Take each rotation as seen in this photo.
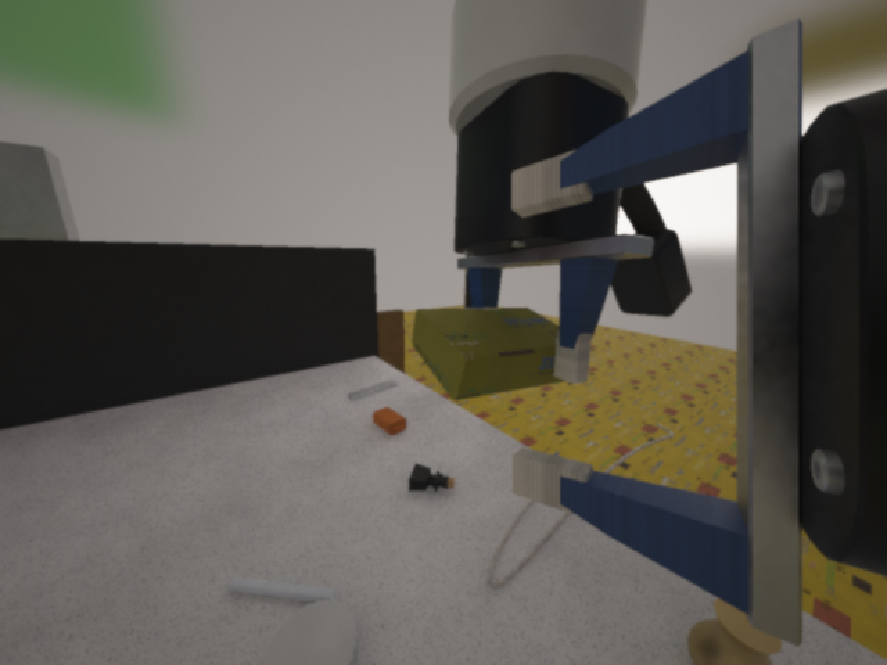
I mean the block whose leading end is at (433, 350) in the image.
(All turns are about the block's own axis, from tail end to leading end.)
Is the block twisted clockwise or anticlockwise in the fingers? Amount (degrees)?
18.4° clockwise
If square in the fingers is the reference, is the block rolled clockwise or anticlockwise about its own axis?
clockwise
